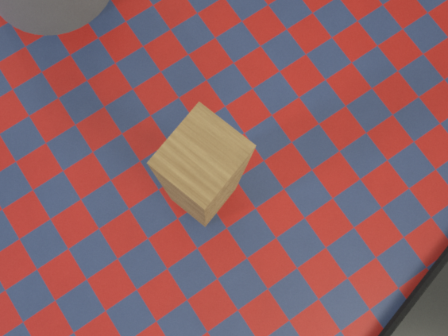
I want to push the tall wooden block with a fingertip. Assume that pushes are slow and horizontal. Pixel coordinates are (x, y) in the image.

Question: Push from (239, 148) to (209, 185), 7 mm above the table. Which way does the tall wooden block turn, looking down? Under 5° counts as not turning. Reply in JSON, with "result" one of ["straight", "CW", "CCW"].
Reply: {"result": "straight"}
